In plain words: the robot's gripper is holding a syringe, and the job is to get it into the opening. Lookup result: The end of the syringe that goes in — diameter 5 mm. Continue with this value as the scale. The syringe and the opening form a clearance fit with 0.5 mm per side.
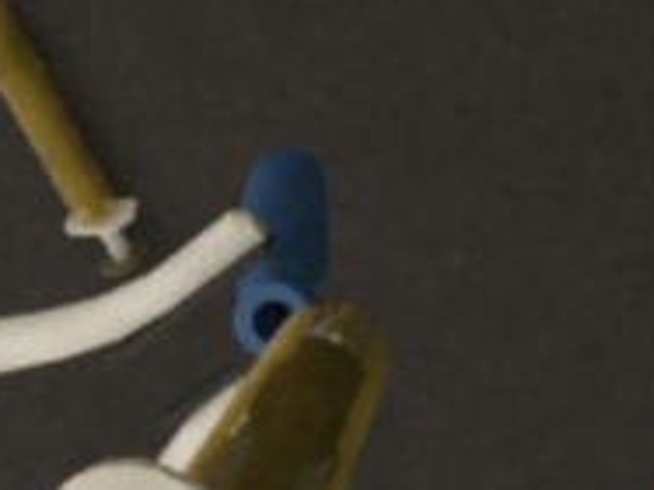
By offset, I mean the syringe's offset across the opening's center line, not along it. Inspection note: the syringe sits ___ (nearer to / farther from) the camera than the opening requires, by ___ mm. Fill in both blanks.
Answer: Nearer to, 2.2 mm
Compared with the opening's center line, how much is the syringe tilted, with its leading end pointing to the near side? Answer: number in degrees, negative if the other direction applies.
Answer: -0.4
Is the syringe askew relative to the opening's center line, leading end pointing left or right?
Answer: right
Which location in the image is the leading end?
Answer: [350, 318]
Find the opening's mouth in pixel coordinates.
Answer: [273, 322]
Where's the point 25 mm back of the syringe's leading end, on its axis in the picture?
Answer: [321, 376]
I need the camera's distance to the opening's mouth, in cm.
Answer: 18.7 cm
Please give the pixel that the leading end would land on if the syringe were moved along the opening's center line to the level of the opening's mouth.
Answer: [349, 305]
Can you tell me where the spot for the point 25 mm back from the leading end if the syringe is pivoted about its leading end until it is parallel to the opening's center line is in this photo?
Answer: [355, 378]
